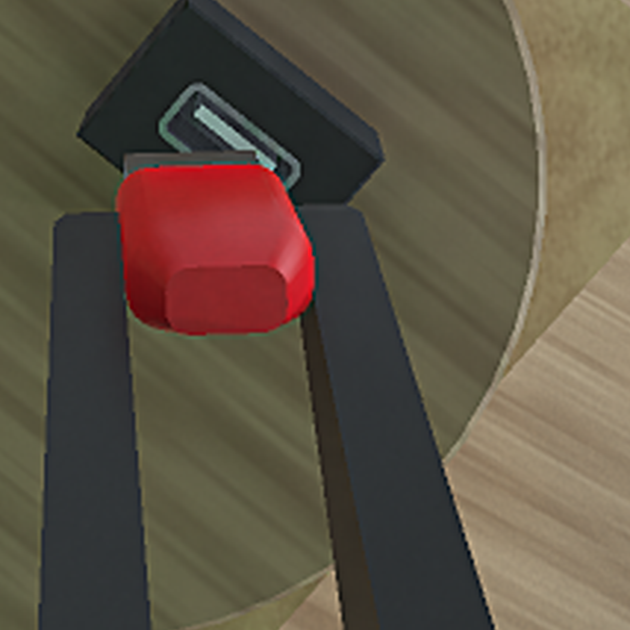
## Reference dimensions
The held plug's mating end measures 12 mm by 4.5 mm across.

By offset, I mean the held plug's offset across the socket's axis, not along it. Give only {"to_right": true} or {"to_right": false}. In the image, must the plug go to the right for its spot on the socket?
{"to_right": true}

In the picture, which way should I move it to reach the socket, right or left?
right

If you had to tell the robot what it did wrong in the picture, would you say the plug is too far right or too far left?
I'd say it's too far left.

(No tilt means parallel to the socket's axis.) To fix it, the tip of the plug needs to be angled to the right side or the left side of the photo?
It needs to be angled to the right side.

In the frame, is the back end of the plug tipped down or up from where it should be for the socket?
down

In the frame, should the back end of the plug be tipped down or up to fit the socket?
up

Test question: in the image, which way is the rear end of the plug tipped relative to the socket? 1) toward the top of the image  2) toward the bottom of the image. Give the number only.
2

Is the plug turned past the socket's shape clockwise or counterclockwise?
counterclockwise

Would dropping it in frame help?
Yes

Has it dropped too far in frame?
No

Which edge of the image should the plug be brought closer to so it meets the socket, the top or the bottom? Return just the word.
bottom
